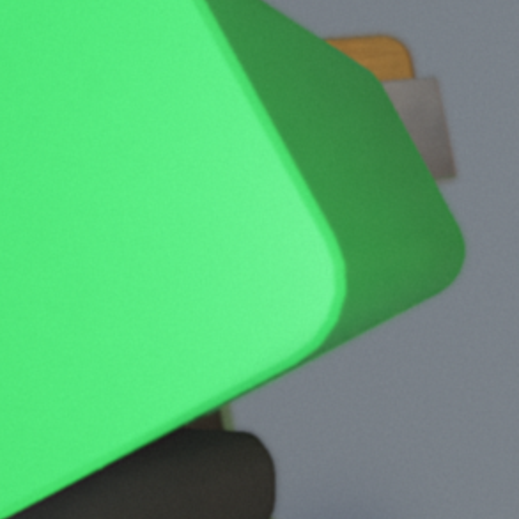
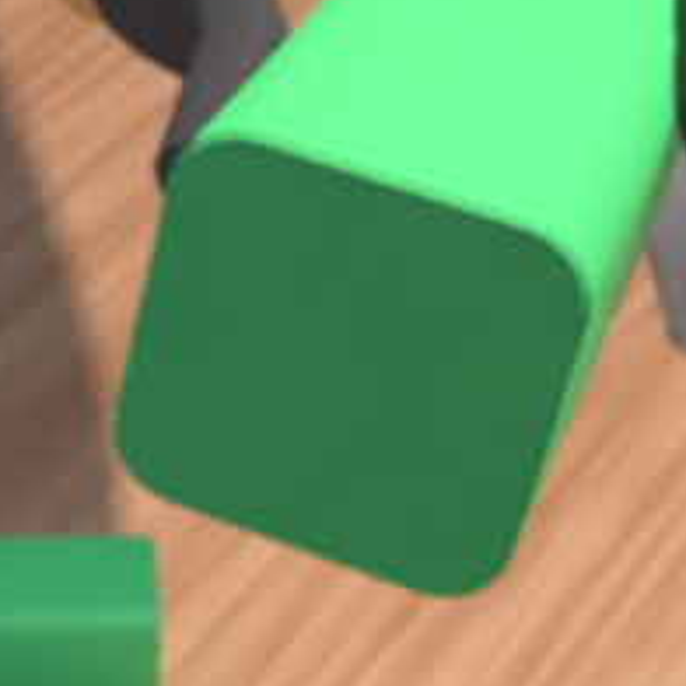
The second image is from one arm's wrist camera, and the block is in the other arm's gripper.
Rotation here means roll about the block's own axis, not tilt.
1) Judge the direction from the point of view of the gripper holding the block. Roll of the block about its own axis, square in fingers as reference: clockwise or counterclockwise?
Counterclockwise
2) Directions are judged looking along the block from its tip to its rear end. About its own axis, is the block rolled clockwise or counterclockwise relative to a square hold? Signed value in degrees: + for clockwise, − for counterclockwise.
28
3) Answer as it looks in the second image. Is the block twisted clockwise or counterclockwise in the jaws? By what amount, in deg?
28 degrees clockwise
